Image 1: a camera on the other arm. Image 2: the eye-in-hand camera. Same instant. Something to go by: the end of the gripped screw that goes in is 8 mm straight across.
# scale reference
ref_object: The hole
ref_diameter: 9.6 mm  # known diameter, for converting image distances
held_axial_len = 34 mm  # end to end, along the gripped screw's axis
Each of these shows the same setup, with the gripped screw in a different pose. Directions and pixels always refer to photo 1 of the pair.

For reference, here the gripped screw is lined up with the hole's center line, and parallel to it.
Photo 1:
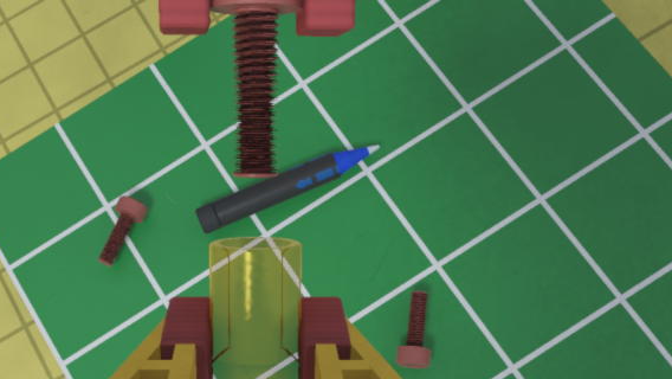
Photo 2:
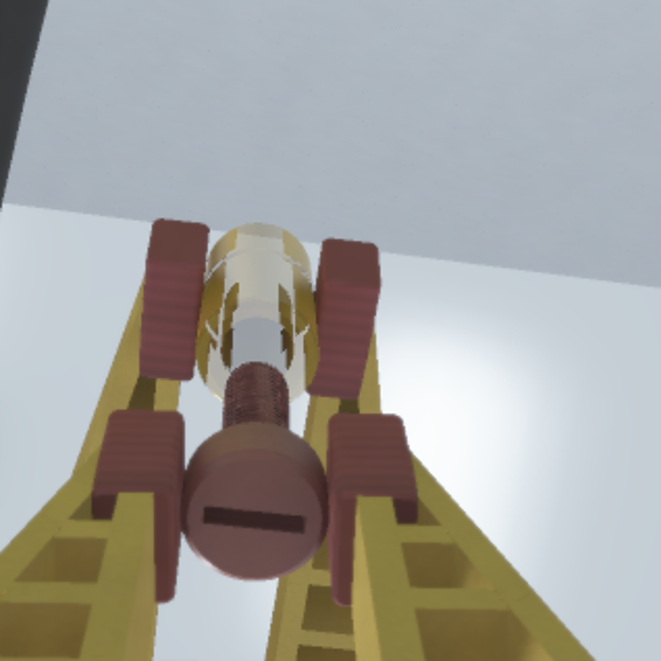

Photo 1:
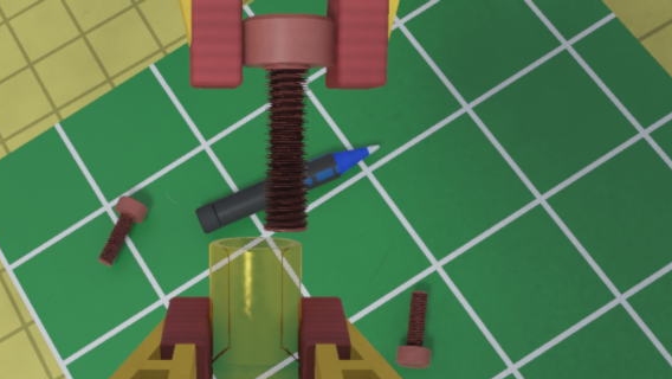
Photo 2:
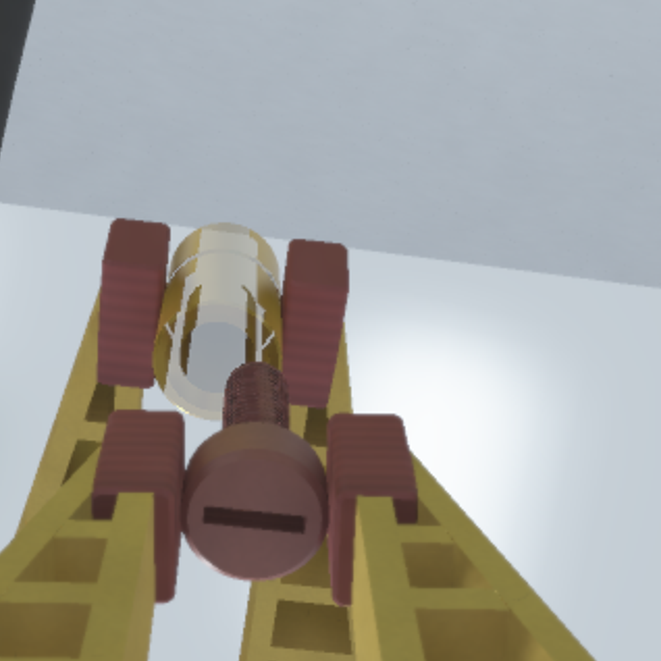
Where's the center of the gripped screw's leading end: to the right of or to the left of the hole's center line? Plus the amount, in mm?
right, 5.2 mm
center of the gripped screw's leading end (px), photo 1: (285,229)
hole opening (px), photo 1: (255,242)
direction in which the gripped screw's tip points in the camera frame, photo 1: [0.00, 0.97, 0.23]
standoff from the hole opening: 2.5 mm

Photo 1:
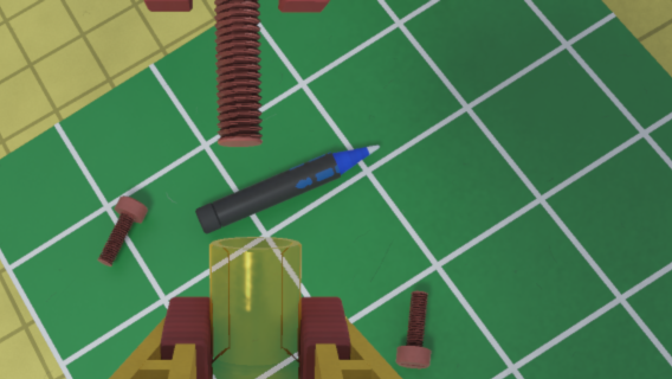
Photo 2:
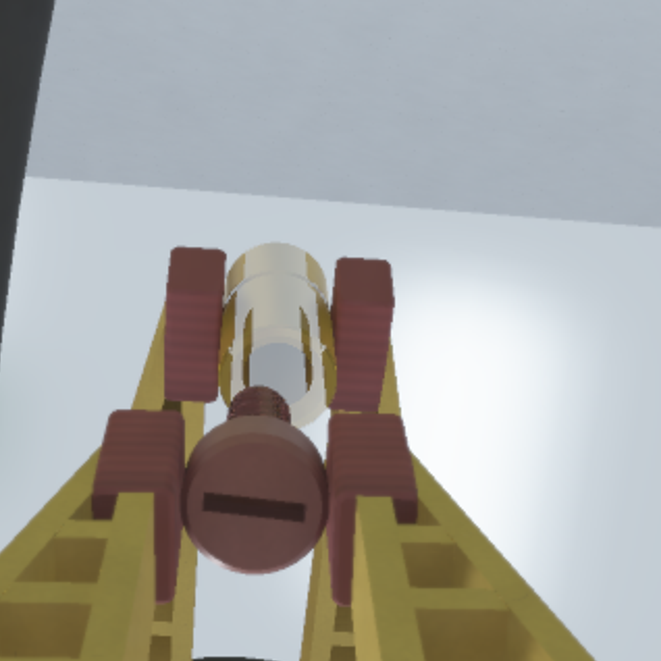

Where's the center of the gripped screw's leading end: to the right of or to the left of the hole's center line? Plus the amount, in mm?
left, 2.6 mm
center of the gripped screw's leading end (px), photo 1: (240,143)
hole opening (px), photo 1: (255,242)
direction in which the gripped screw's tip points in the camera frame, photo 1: [0.02, 1.00, 0.07]
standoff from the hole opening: 16.7 mm

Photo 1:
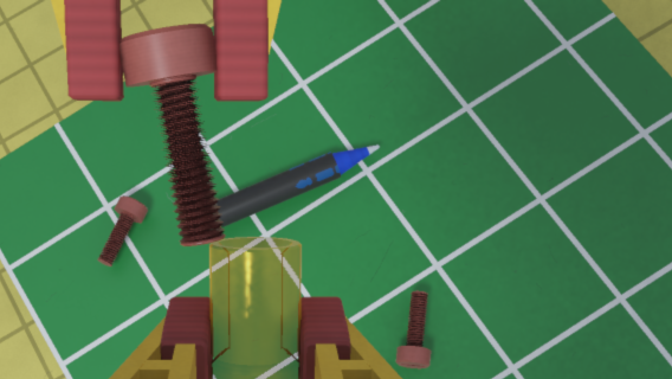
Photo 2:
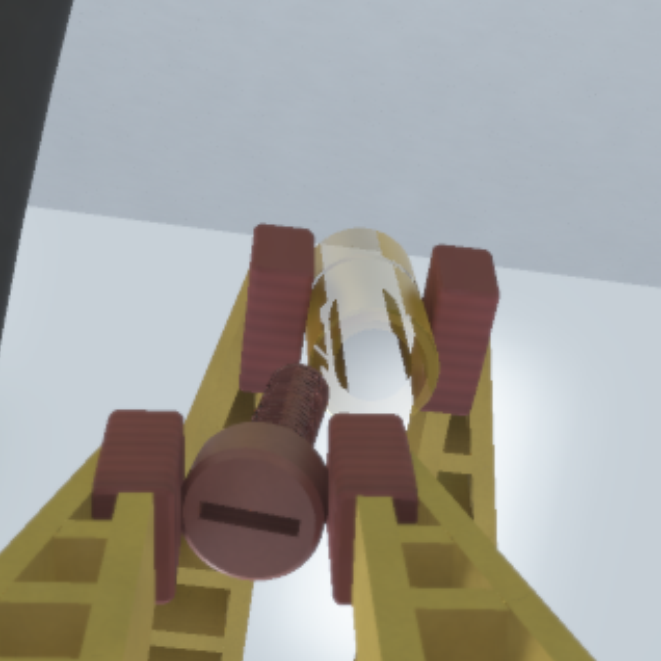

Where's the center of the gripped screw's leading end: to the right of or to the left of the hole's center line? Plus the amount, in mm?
left, 8.9 mm
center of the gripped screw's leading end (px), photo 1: (203,241)
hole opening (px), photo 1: (255,242)
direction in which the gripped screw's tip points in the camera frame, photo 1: [0.17, 0.96, 0.24]
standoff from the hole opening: 0.8 mm

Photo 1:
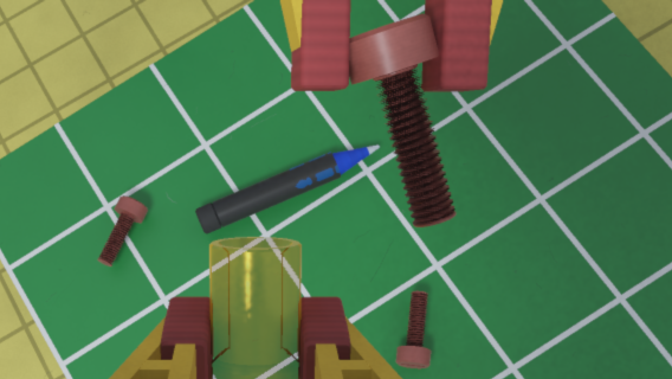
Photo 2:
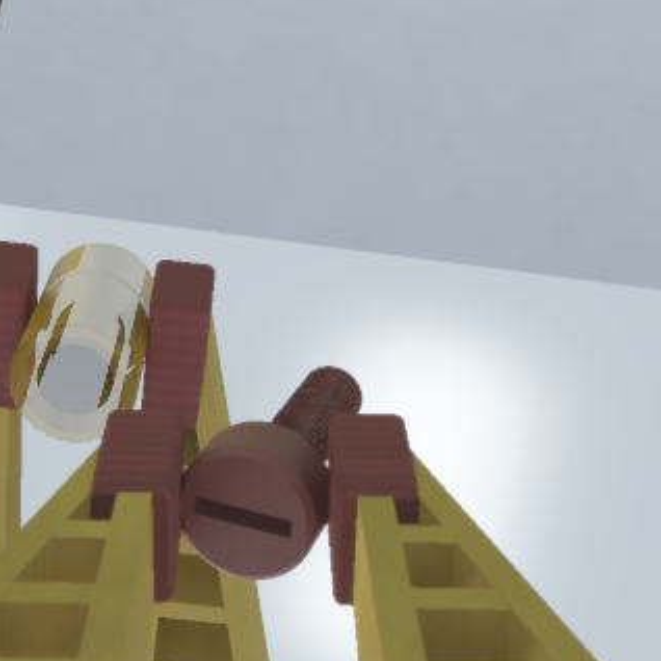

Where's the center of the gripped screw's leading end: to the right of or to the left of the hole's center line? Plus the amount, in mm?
right, 31.1 mm
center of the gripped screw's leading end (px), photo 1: (434,220)
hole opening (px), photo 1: (255,242)
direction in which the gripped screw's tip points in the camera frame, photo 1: [0.31, 0.92, 0.25]
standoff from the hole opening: 3.4 mm

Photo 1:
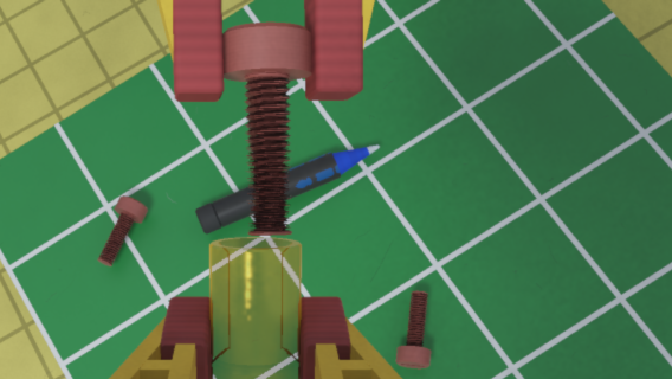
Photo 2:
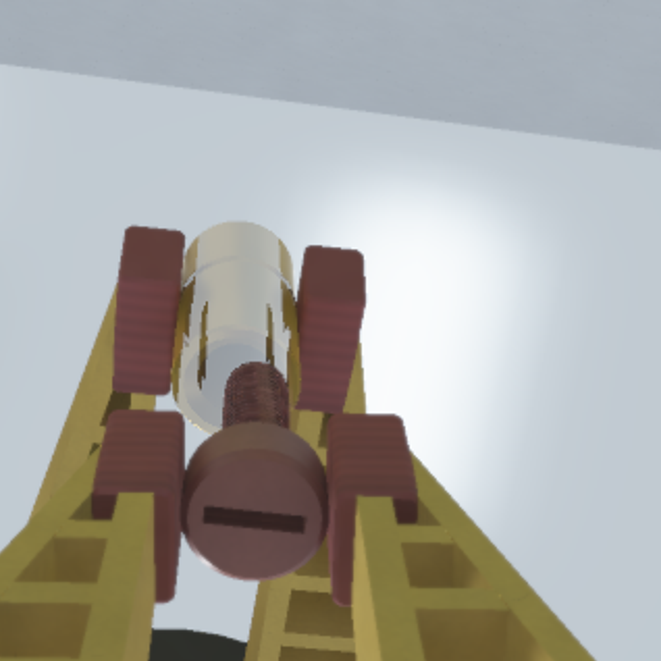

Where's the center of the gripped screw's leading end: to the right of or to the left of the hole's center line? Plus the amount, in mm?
right, 2.5 mm
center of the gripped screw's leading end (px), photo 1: (270,234)
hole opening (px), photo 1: (255,242)
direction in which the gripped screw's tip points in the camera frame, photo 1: [0.02, 0.99, 0.13]
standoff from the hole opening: 1.4 mm
